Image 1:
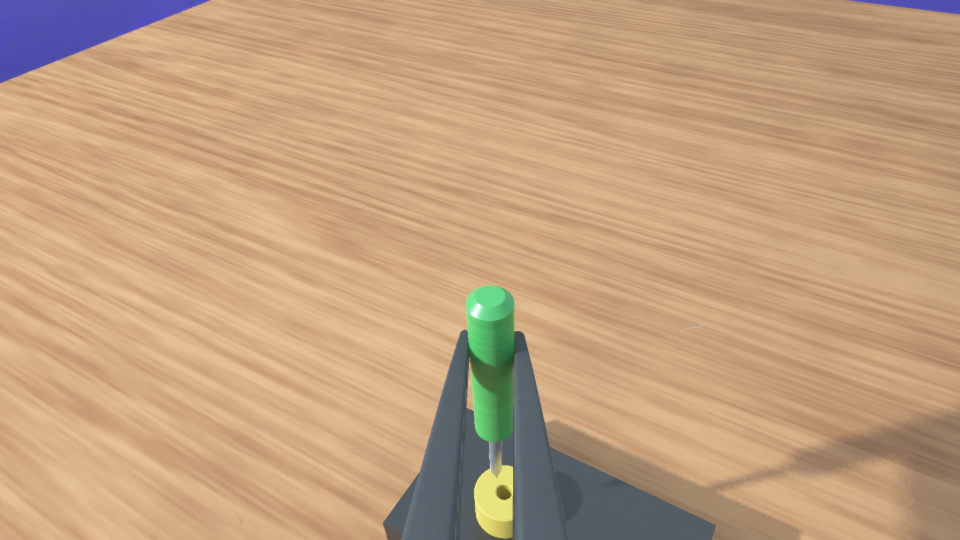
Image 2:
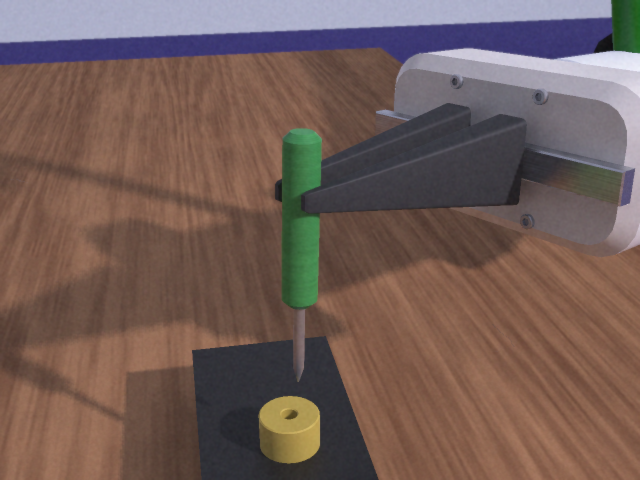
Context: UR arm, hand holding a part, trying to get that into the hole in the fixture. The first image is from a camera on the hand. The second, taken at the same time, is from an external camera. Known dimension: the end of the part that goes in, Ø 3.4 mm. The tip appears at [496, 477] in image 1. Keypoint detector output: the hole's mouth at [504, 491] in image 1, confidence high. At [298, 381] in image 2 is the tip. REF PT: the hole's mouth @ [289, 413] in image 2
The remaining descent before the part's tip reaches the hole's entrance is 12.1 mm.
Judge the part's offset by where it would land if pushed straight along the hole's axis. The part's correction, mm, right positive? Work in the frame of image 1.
2.3 mm
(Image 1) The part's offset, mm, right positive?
-2.3 mm
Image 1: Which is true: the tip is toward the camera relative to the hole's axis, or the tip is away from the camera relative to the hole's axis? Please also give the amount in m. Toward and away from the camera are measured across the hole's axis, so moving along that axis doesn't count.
toward, 0.0020 m
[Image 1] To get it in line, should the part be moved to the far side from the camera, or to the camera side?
To the far side from the camera, 2.0 mm.
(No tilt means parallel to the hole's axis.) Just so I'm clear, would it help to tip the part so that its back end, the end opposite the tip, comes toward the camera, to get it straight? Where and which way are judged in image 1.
No
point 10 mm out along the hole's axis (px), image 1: [504, 474]
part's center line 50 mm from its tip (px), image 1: [492, 375]
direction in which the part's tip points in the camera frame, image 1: [0.04, 0.72, 0.69]
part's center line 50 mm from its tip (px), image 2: [300, 228]
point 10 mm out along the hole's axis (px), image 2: [288, 386]
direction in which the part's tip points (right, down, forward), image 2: [-0.02, 0.92, 0.39]
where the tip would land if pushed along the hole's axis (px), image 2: [298, 414]
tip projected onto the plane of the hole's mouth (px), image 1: [497, 497]
